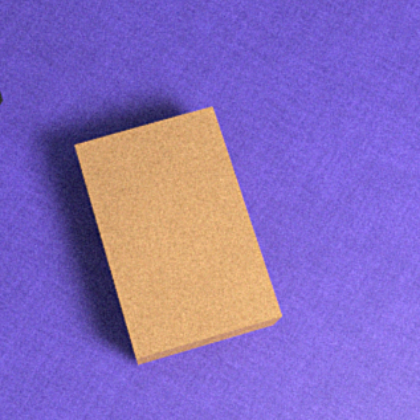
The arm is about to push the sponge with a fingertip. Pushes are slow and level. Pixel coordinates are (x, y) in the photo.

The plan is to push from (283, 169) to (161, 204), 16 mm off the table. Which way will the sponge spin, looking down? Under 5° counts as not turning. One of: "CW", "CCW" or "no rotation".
CCW
